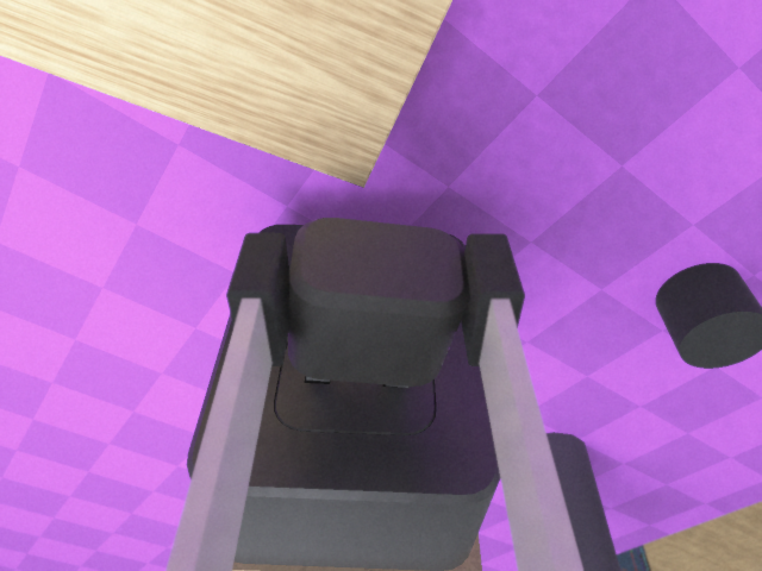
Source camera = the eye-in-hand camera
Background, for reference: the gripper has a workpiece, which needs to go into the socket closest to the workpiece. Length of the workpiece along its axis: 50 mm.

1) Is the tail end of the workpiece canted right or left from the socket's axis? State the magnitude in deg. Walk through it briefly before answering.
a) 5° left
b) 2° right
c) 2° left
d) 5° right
Tip at [357, 378]
30 mm back along its center line: [371, 314]
If it were straight, that would be at [360, 302]
The difference has a component of 11.2 px right
At about 4.18 px/mm, that's 11.2 / 4.18 = 2.7 mm
Its tail end leans asin(2.7 / 30) = 5° that way, so its tip points left
Answer: d

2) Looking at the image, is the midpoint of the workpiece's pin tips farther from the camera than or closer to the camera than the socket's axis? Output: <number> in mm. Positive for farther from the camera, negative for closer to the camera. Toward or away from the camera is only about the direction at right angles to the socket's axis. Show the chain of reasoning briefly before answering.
Tip at [357, 378], socket at [356, 378]
Gap along the axis ≈ 1.5 mm
Pushed straight in, it lands at [357, 381]
Its miss has a component of 3.5 px closer to the camera
Scale that way ≈ 2.88 px/mm
Offset = 3.5 / 2.88 = 1.2 mm
Answer: -1.2

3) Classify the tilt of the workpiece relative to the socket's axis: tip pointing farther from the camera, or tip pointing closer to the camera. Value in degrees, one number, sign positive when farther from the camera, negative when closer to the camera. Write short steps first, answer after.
If it were straight, the workpiece would be seen about 37° from end-on
It's seen about 31° from end-on
Its tail end leans 37 - 31 = 6° closer to the camera, so its tip points farther from the camera
Answer: 6

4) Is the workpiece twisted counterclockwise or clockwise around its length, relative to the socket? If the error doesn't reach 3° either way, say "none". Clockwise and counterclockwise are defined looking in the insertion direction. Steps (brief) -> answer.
Across its tip, its midline runs from [306, 374] to [407, 382]
Matched to the socket, that would run from [307, 373] to [407, 383]
So it's rolled about 1° counterclockwise
Answer: none
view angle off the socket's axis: 37°
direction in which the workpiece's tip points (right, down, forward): [-0.14, 0.64, 0.76]
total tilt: 8°
